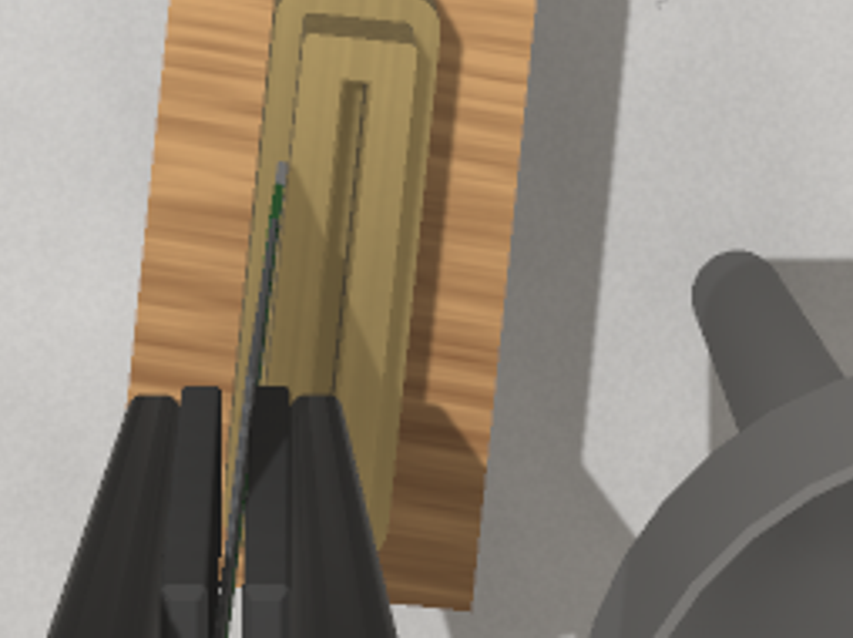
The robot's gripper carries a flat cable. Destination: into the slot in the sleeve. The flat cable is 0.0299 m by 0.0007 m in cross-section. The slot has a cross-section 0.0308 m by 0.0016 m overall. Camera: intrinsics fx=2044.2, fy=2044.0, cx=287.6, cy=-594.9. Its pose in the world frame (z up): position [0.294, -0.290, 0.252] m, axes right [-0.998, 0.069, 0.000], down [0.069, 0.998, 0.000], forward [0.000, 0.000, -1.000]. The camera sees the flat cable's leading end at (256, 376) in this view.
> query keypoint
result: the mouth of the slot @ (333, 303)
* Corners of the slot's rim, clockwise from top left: (345, 83), (367, 86), (321, 523), (299, 520)
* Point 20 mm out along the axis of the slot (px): (340, 449)
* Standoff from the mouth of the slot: 2.1 mm
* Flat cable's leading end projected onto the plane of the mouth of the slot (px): (256, 362)
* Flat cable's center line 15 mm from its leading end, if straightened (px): (252, 492)
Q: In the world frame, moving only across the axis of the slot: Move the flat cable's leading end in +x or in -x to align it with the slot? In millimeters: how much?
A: 5.6 mm -x
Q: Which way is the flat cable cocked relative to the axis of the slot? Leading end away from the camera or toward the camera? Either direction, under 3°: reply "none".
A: none
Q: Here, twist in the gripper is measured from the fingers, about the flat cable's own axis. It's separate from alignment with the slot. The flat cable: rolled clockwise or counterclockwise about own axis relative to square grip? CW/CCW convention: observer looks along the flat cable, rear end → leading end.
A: Clockwise
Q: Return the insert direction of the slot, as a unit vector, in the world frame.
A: [0.00, 0.00, -1.00]
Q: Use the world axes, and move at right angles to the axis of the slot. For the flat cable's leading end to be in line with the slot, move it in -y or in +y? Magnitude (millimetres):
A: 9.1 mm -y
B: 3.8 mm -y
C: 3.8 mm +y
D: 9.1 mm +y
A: B
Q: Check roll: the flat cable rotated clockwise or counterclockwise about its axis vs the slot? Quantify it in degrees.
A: 1.0° clockwise
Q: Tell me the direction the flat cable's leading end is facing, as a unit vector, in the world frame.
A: [-0.05, 0.01, -1.00]
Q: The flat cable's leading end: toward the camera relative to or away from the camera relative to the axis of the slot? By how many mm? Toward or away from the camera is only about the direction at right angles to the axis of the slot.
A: 4.1 mm away
